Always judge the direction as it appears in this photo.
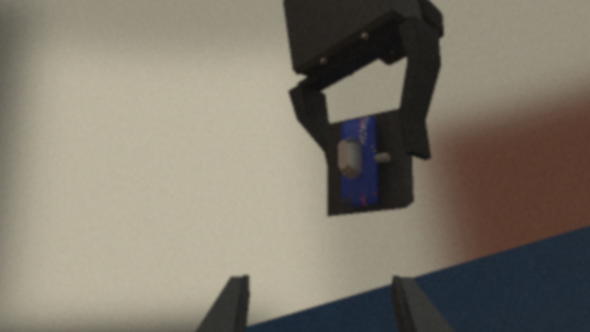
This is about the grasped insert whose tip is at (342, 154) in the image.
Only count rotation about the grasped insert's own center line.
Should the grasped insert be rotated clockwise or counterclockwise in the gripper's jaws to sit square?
Counterclockwise
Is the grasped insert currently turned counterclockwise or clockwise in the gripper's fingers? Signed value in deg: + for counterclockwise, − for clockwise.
-11
